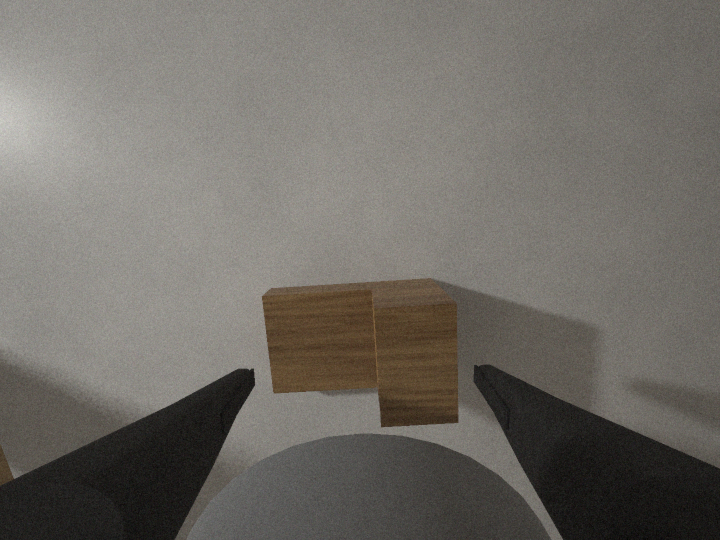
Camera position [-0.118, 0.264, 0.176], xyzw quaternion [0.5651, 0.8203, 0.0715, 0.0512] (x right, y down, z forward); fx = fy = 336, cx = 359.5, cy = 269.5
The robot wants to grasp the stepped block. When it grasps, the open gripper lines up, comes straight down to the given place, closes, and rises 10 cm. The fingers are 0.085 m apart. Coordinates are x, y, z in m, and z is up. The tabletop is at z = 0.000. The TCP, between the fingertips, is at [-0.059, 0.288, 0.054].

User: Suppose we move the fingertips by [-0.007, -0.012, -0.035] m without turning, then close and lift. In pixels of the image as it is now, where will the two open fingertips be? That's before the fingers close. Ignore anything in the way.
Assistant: [258, 319] and [432, 317]

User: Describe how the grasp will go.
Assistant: A finger hits the stepped block on the way in.

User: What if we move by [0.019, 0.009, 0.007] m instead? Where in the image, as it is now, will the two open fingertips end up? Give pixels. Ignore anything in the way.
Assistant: [255, 436] and [479, 433]

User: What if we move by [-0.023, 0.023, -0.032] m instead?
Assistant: [335, 317] and [515, 314]

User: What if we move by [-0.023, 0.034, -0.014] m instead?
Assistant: [356, 340] and [557, 337]
